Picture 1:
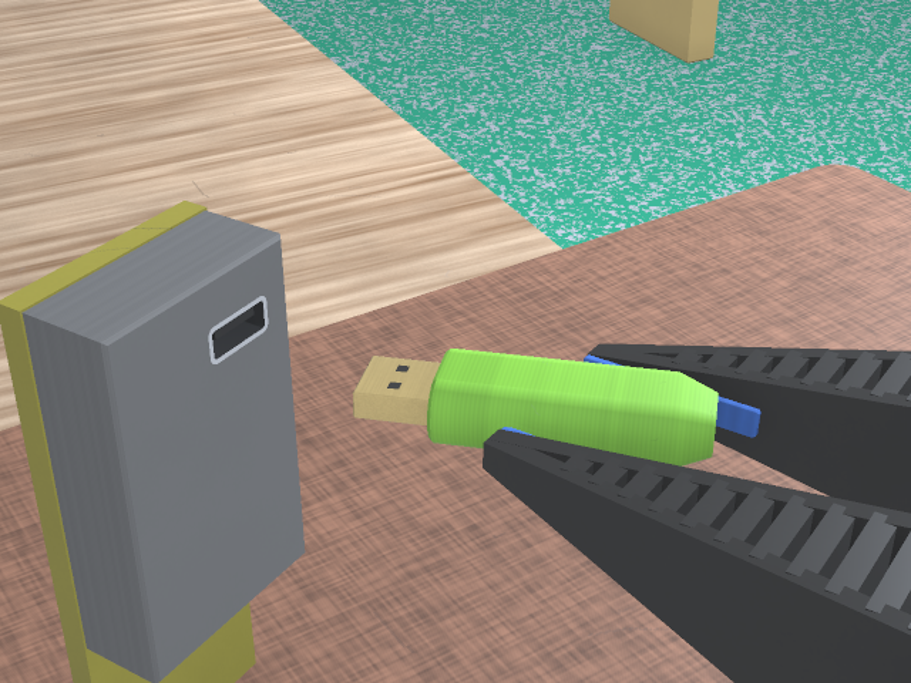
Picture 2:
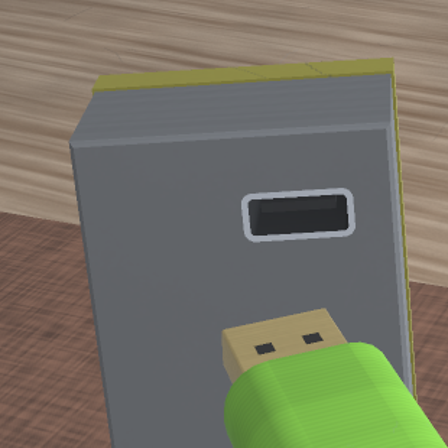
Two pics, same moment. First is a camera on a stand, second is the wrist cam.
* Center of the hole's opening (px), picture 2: (298, 215)

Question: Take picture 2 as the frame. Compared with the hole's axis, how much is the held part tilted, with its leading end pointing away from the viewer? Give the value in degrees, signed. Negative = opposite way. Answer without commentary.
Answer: 5
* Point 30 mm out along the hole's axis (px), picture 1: (390, 383)
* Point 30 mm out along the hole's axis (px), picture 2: (280, 347)
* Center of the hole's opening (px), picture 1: (238, 329)
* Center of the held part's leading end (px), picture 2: (274, 335)

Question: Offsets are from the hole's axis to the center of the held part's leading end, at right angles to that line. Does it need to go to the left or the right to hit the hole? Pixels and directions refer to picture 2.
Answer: right
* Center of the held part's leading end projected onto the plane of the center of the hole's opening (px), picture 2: (290, 224)

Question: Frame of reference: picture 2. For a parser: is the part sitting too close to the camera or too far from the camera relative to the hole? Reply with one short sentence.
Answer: It is too far from the camera.
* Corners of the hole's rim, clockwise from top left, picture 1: (211, 333), (262, 299), (265, 326), (214, 360)
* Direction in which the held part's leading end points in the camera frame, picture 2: [-0.38, -0.23, 0.90]

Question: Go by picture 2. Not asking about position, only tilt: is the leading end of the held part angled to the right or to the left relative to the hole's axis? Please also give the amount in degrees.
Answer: 20° left

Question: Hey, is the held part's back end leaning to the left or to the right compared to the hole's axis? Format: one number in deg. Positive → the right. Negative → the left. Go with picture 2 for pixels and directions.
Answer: 20
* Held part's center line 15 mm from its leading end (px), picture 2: (316, 409)
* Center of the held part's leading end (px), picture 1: (362, 385)
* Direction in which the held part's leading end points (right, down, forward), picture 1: [-0.98, -0.10, 0.18]
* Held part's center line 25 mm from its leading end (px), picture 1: (523, 403)

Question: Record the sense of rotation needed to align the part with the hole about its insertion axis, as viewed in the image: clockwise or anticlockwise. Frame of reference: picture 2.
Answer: anticlockwise

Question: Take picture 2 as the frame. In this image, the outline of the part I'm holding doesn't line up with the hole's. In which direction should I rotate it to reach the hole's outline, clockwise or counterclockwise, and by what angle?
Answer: Counterclockwise, 3°.
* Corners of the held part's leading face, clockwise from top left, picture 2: (220, 328), (325, 306), (326, 342), (222, 365)
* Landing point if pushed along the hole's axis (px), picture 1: (235, 339)
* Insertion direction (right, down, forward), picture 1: [-0.84, -0.28, 0.46]

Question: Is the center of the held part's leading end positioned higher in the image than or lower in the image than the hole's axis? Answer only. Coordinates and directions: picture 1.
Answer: Lower

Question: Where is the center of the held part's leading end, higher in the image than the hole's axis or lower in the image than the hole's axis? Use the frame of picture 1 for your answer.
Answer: Lower
